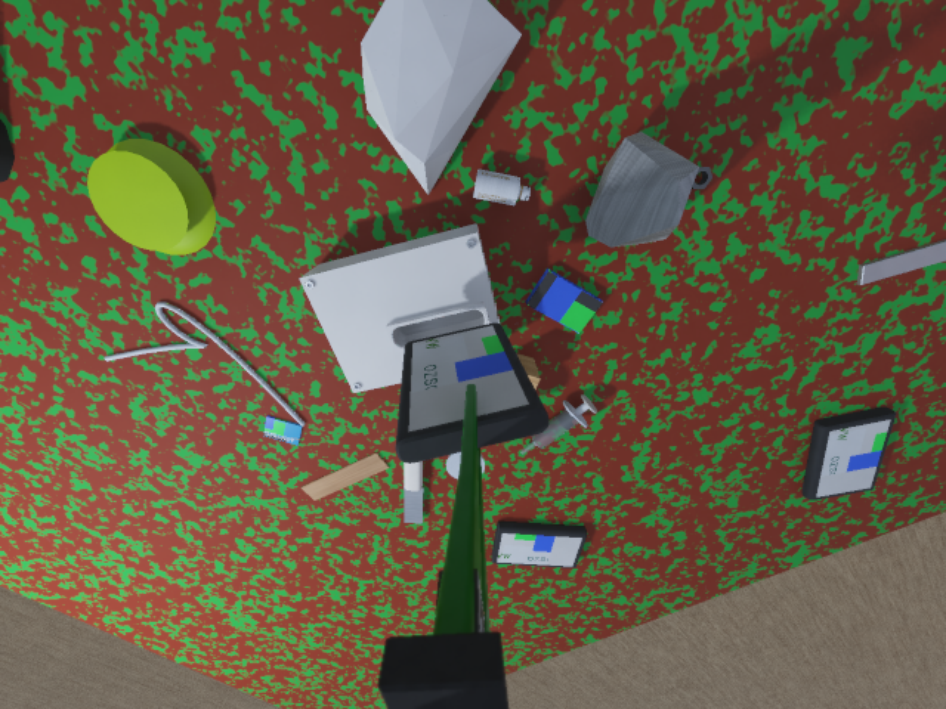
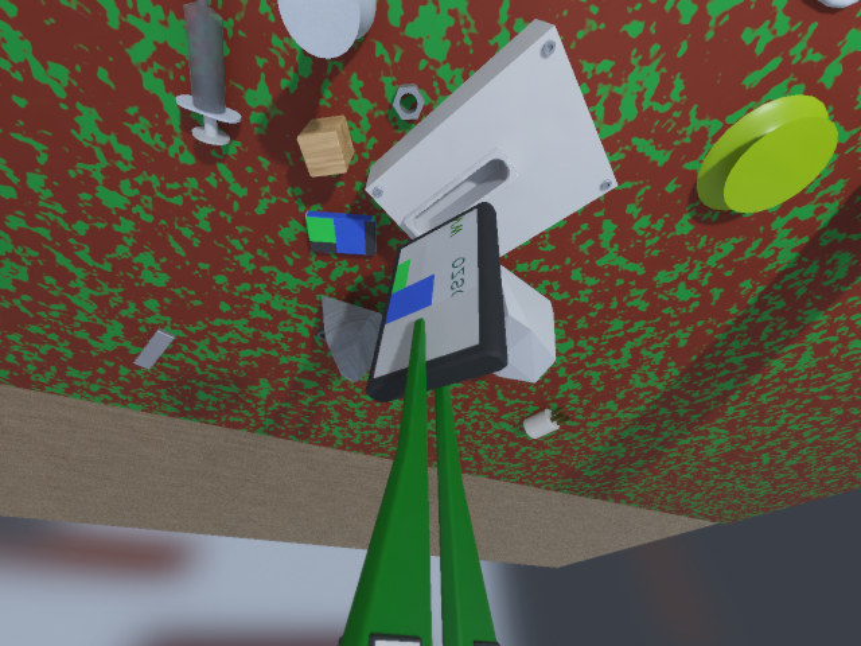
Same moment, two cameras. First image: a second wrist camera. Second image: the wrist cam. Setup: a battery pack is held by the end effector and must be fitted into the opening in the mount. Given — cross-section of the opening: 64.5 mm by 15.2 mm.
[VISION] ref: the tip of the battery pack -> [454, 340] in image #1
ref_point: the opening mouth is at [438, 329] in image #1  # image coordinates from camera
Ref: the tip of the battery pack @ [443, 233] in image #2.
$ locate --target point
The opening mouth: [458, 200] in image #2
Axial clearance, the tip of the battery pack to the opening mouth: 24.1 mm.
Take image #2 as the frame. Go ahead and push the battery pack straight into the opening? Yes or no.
No. Swing the battery pack's tail end 6 degrees right and 4 degrees closer to the camera, pivoting on its tip. Twist it 3 degrees counterclockwise, as seen from its tail end. Shift the battery pack 10.9 mm right and 5.8 mm closer to the camera. Then guide it straight in.
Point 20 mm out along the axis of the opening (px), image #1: [435, 341]
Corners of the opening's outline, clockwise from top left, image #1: [389, 329], [481, 308], [486, 328], [397, 348]
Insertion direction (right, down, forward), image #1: [0.00, -0.47, 0.88]
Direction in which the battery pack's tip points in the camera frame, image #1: [-0.12, -0.44, 0.89]
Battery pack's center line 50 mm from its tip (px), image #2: [438, 296]
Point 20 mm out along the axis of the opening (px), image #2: [461, 217]
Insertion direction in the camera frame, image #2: [-0.02, -0.71, 0.71]
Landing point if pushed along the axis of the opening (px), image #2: [441, 212]
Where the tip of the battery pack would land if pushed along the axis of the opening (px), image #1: [455, 325]

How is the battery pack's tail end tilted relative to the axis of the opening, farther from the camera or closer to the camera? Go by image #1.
Closer

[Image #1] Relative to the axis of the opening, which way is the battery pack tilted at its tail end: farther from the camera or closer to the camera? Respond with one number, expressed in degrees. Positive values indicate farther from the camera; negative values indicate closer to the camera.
-3

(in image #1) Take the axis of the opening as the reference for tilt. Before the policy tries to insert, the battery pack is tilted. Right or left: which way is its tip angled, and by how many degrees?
Left, 7 degrees
